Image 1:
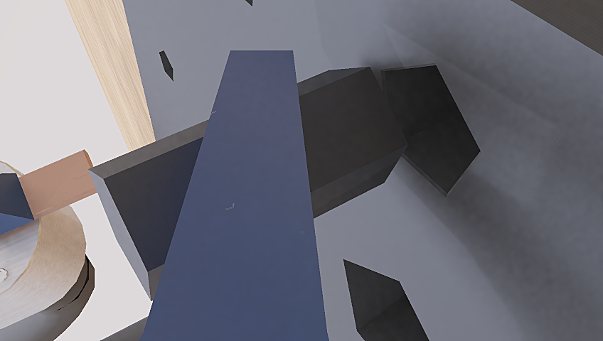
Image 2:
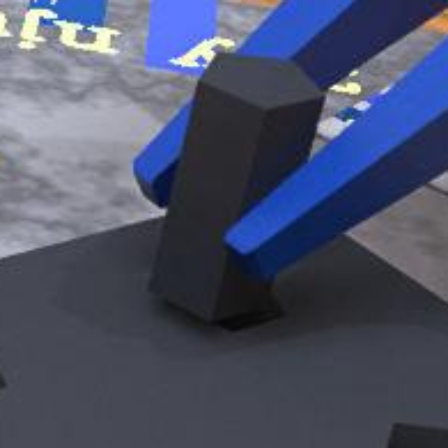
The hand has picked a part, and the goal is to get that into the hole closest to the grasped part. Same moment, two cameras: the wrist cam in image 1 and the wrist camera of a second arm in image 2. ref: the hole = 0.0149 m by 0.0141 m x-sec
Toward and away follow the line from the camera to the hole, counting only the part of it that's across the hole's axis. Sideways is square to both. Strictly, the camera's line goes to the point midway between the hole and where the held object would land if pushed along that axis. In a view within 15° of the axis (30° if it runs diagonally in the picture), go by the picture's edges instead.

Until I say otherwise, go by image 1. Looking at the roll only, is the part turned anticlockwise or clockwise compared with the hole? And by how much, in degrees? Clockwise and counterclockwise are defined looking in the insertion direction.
1° clockwise
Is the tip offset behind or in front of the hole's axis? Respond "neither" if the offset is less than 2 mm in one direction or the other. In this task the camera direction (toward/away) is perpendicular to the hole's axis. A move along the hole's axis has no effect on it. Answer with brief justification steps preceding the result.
Image 1: tip at (364, 120), hole at (424, 126)
Image 2: tip at (205, 288), hole at (225, 296)
Let g be the gap along the axis, d the offset away from image 1's camera, and s the offset downward in image 1
s ≈ -3.3 mm
In image 1 it looks 5.5 mm out along the axis: 0.84 g + 0.54 d + 0.02 s = 5.5
In image 2 it looks 0.4 mm out along the axis: 0.86 g - 0.51 d + 0.09 s = 0.4
Solving: g = 3.6 mm, d = 4.7 mm
Answer: behind
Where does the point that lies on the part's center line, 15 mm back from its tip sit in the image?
(244, 175)
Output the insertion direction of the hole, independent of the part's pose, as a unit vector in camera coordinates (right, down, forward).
[0.84, -0.40, 0.37]
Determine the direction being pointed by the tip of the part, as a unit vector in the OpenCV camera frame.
[0.84, -0.40, 0.37]
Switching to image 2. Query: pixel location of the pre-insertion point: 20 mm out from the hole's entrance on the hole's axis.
(262, 154)
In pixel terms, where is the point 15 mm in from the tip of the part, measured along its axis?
(233, 180)
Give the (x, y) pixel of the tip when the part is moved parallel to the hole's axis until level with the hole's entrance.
(199, 312)
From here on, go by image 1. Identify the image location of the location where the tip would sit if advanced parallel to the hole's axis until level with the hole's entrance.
(390, 109)
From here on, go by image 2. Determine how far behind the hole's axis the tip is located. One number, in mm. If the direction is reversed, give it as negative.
-5.2
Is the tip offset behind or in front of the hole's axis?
in front
